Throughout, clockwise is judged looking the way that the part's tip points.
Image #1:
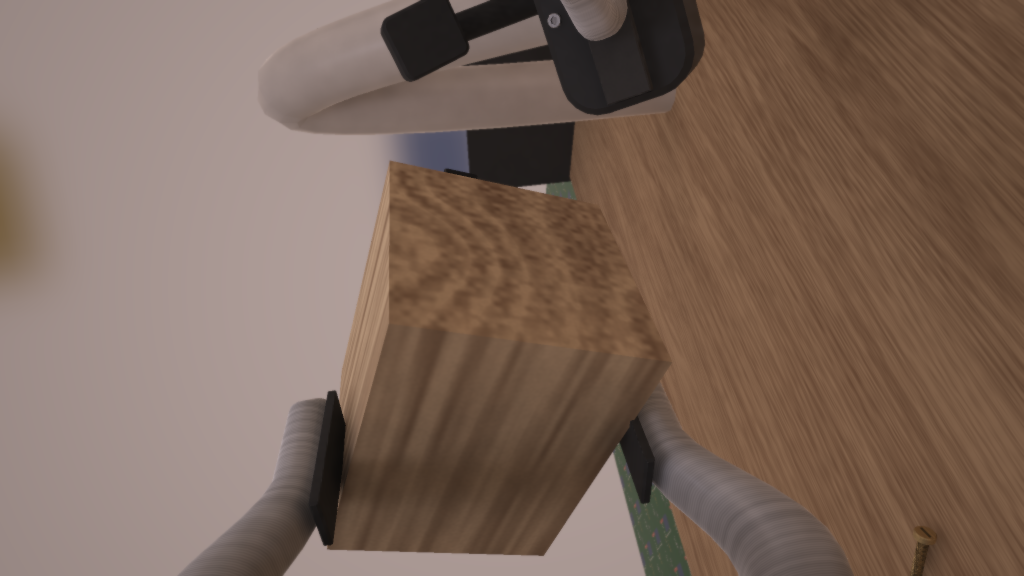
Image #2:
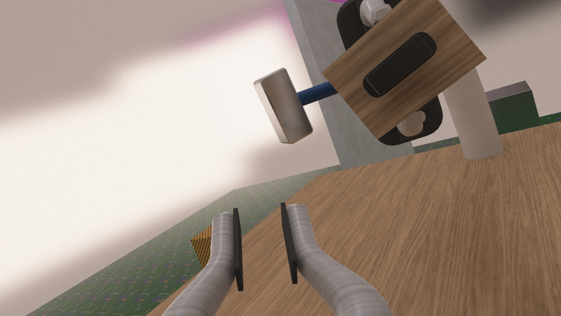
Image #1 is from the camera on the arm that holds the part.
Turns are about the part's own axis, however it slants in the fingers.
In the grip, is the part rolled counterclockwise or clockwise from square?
Clockwise
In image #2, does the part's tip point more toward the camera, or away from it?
Toward
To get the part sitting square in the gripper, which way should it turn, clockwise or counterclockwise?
Counterclockwise
